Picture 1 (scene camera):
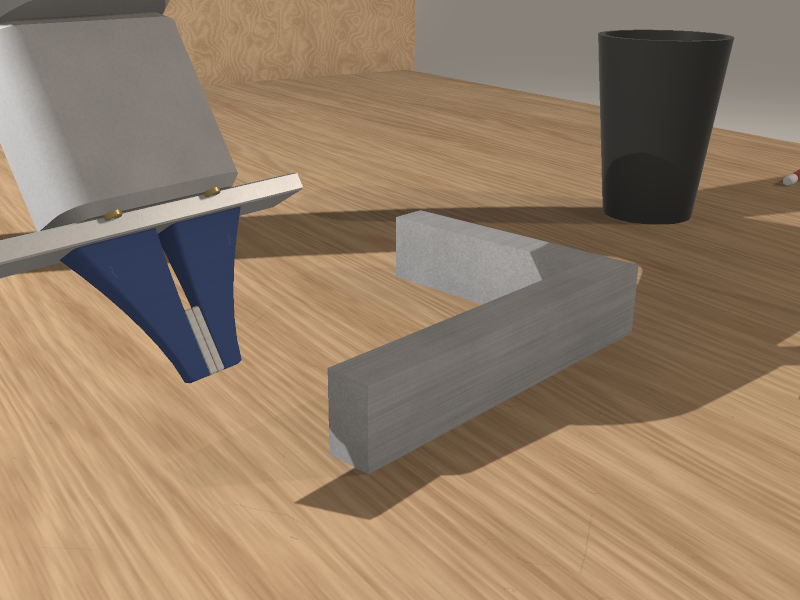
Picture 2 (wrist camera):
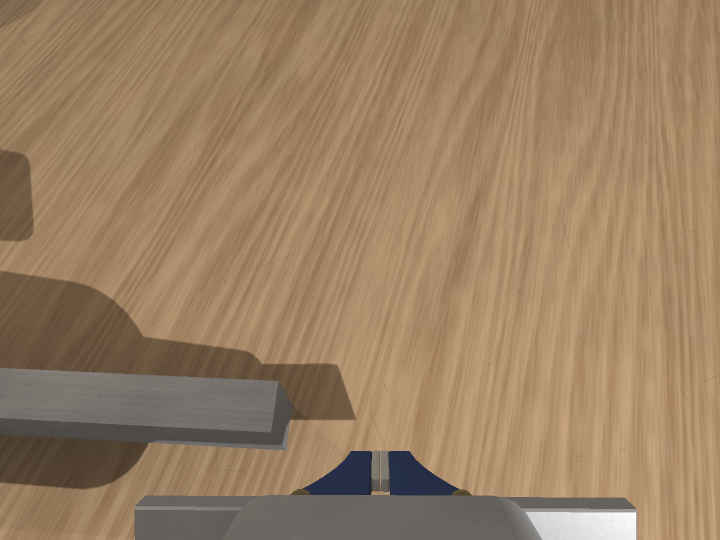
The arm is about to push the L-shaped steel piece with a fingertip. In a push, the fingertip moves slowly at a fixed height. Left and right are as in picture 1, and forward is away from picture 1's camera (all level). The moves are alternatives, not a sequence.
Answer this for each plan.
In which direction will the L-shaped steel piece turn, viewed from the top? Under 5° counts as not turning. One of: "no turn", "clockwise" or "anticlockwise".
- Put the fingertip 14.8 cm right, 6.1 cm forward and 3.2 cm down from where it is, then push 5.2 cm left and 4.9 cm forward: no turn
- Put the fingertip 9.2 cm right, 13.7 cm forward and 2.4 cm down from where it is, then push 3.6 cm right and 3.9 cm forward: clockwise
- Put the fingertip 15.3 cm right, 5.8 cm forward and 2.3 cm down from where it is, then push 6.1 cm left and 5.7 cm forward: no turn
